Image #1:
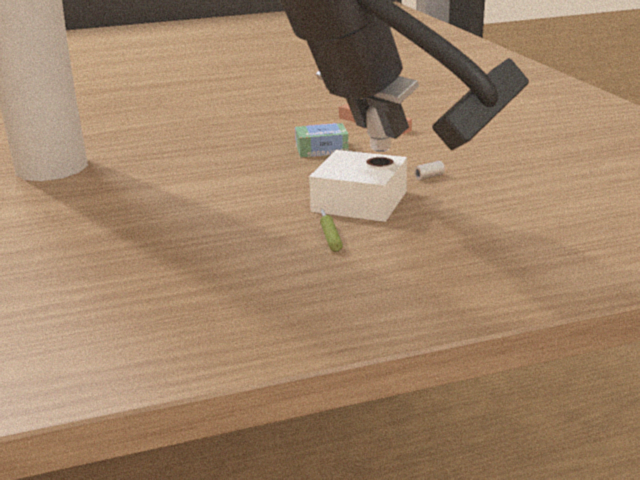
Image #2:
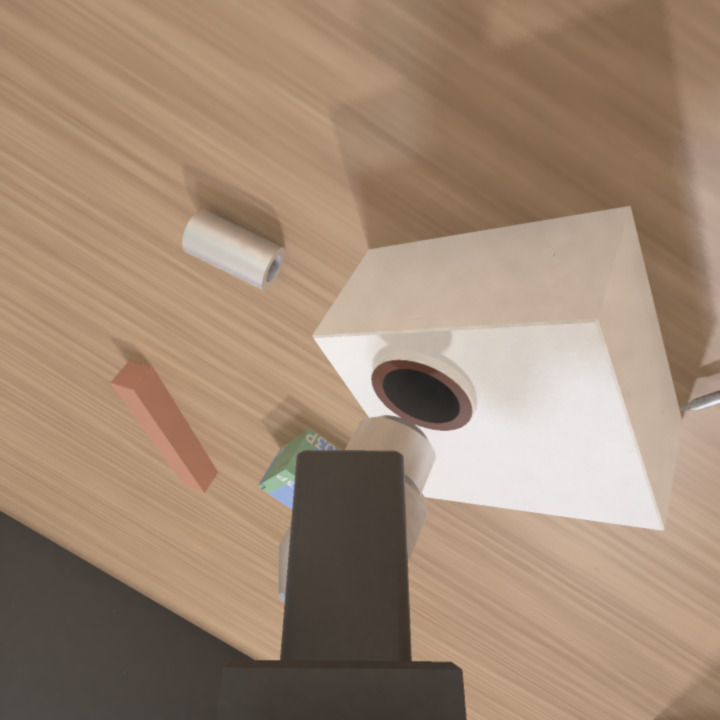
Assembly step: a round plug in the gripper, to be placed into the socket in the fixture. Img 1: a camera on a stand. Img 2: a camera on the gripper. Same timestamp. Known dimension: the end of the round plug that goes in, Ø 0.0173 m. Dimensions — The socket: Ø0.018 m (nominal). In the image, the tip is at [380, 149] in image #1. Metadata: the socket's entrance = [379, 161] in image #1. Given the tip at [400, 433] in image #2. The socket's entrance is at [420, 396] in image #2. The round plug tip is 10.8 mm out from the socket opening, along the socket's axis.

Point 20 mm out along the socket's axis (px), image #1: [379, 138]
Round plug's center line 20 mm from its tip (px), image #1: [380, 126]
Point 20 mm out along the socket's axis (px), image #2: [384, 473]
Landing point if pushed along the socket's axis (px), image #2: [419, 393]
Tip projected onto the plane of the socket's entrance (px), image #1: [380, 161]

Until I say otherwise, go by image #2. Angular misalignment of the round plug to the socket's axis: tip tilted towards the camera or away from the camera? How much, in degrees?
Towards, 1°

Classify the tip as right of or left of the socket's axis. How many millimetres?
Left, 0.4 mm

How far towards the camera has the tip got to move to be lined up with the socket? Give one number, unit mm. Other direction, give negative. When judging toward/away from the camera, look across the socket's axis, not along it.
-0.9

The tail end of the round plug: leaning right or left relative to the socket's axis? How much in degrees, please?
Right, 1°

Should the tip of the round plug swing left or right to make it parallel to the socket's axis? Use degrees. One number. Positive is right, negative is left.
+1

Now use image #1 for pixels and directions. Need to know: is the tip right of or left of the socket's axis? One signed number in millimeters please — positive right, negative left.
+0.9
